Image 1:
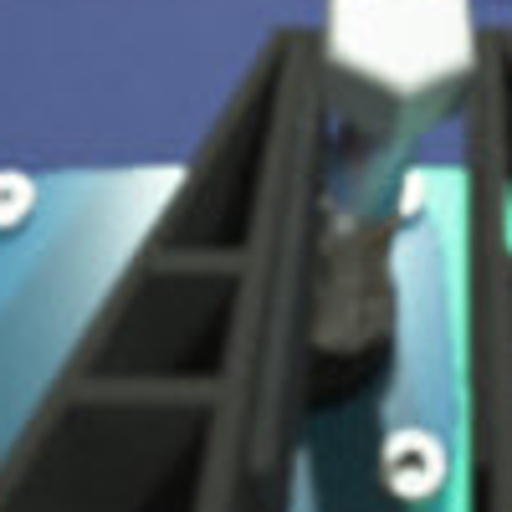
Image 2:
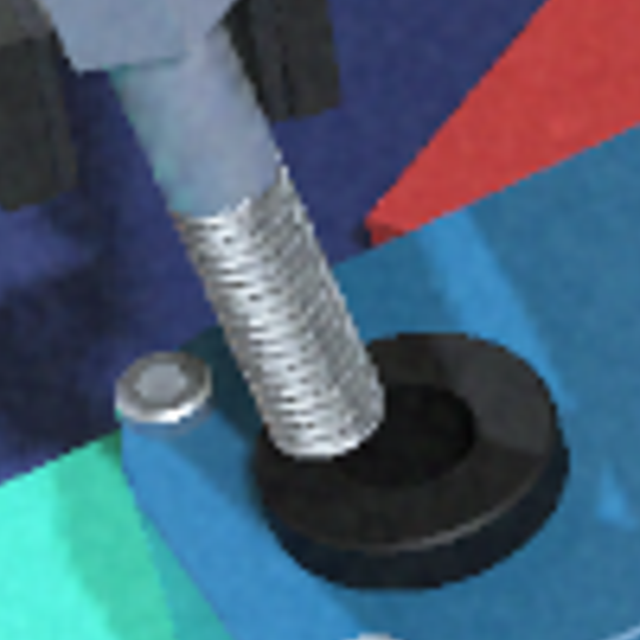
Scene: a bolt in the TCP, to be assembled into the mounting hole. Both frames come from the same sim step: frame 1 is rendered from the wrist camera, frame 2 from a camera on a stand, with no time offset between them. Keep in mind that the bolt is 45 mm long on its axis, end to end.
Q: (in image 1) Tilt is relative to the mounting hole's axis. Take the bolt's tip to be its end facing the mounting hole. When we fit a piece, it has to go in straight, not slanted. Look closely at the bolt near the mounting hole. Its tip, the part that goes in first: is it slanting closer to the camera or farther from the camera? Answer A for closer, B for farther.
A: B
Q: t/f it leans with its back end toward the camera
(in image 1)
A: true
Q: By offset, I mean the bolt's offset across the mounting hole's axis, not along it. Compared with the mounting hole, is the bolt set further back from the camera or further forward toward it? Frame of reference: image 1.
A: Further forward
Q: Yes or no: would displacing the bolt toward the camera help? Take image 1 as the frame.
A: No
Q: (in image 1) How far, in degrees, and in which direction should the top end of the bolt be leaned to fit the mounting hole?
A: 5° to the left
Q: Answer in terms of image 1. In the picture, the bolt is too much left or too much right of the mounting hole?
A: Too much right
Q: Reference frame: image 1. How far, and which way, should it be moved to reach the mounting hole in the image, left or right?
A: 3.8 mm left
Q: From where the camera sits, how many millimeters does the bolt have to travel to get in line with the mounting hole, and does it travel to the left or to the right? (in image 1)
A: 3.8 mm, to the left
